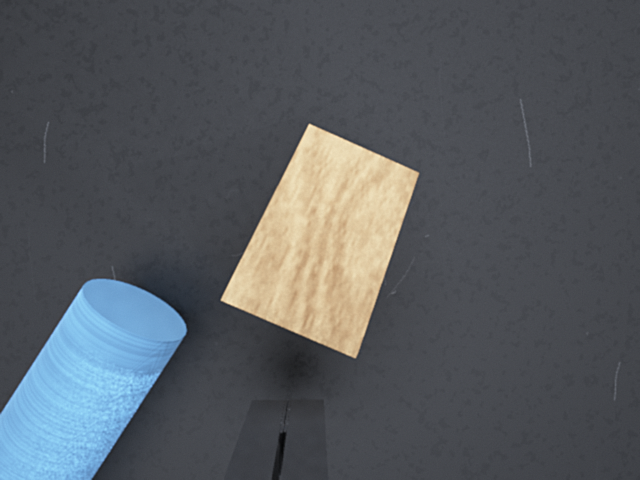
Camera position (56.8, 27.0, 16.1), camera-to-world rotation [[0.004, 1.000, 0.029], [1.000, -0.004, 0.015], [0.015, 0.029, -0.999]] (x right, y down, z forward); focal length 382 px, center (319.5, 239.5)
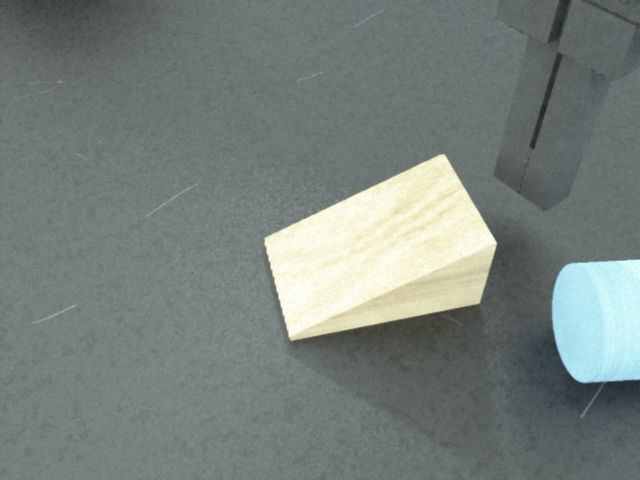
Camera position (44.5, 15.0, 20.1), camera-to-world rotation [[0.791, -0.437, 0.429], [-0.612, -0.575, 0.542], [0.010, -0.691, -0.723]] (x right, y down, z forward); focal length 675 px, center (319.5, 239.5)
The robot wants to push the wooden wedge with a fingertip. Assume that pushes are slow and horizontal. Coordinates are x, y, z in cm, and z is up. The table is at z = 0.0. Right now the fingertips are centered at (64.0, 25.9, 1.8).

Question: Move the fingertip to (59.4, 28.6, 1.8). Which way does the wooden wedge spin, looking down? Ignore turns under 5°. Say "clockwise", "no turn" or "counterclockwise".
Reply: counterclockwise

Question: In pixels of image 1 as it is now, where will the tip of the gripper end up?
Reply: (356, 296)

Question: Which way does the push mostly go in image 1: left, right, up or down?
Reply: up

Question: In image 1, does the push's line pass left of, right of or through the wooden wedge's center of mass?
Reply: Right of it
